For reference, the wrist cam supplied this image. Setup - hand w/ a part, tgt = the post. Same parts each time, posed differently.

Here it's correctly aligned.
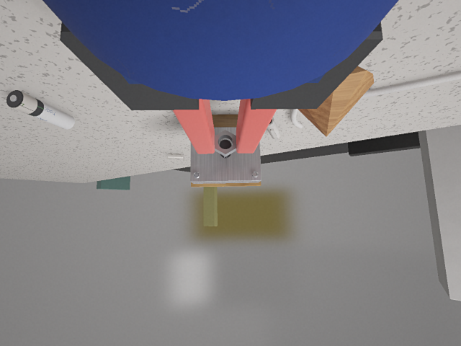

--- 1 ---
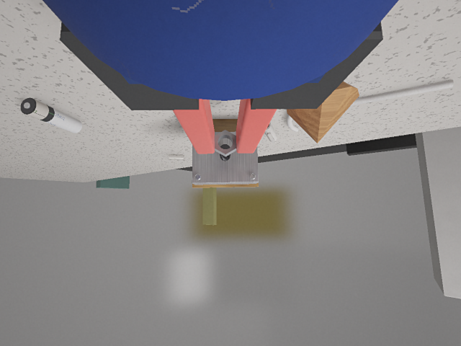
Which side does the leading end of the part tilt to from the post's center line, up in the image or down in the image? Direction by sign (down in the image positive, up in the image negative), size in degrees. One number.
-0.4
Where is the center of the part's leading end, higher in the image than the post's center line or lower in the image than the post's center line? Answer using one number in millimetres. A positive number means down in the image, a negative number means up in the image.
-0.3
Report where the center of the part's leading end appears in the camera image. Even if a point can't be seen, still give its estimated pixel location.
(225, 144)
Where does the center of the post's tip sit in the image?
(225, 149)
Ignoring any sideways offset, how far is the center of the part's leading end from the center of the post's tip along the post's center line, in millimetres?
Can't tell exactly when looking along the axis: about 0 to 20 mm. A side view would help.
